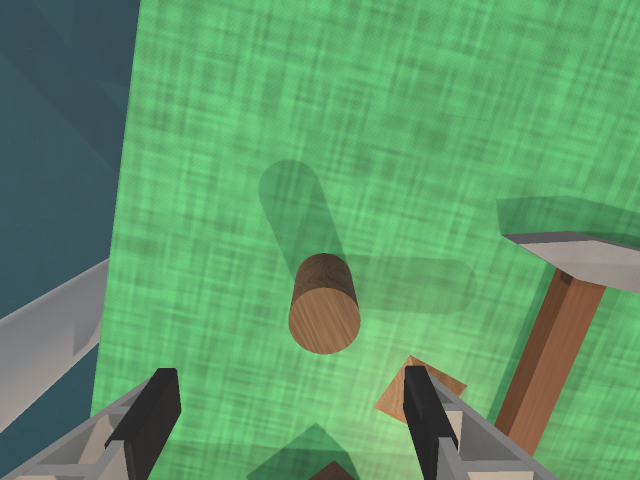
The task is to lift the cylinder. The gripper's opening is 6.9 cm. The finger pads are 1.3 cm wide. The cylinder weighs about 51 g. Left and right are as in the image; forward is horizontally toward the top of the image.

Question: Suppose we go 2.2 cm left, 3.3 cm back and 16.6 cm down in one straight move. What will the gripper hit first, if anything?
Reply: The cylinder
